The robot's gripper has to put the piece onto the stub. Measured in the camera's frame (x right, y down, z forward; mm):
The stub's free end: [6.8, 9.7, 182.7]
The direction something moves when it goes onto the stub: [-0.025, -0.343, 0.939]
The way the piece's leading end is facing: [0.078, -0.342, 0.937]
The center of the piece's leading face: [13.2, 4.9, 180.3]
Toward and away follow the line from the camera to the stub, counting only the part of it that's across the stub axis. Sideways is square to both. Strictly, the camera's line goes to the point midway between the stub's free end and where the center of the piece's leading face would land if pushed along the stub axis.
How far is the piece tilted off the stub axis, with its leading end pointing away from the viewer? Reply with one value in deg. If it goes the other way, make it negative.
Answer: 1
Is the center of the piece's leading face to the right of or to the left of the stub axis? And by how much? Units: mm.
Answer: right, 7 mm
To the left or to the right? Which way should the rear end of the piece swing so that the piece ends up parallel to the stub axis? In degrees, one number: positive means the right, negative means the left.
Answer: 6
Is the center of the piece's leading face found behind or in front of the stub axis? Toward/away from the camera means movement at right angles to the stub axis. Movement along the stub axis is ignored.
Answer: in front
